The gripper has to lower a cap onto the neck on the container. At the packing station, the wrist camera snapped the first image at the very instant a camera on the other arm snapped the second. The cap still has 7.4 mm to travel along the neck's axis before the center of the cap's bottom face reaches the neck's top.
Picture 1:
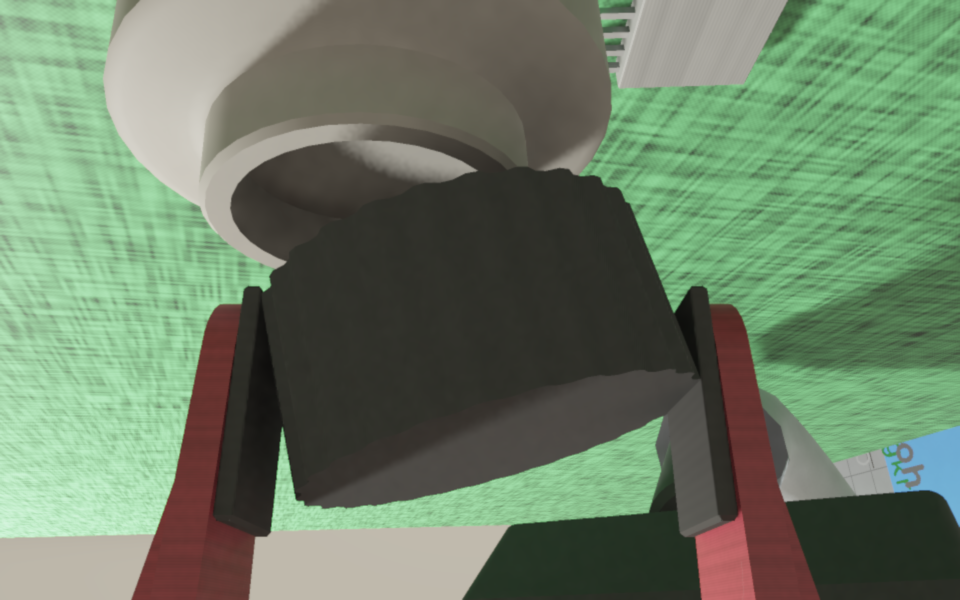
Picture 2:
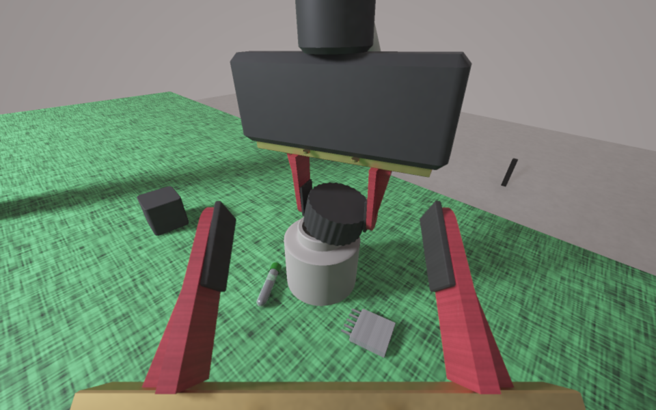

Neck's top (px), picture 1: (369, 219)
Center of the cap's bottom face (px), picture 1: (452, 276)
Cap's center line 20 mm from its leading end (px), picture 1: (496, 430)
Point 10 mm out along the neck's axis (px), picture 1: (369, 292)
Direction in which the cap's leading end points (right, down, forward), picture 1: [-0.26, -0.89, 0.37]
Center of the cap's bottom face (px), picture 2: (333, 223)
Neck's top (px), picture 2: (322, 225)
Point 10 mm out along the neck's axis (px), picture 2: (322, 215)
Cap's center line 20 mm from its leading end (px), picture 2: (339, 203)
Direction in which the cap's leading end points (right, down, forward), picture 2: [-0.21, 0.75, 0.63]
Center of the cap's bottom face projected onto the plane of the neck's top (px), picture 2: (332, 230)
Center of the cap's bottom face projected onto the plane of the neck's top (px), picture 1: (449, 223)
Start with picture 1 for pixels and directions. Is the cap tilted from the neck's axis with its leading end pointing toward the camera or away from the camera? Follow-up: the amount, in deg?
0 deg
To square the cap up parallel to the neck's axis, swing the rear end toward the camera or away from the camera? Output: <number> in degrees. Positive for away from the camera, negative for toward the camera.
0
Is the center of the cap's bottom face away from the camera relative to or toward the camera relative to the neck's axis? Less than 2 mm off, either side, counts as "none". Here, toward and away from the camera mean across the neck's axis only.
none
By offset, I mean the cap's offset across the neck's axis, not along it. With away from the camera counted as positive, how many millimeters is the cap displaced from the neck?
1.4 mm
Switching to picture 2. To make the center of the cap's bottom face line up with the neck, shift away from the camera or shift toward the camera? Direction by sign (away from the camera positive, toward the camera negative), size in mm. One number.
+6.0
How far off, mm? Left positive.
-8.2 mm
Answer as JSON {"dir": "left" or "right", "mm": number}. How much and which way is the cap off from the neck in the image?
{"dir": "right", "mm": 8.2}
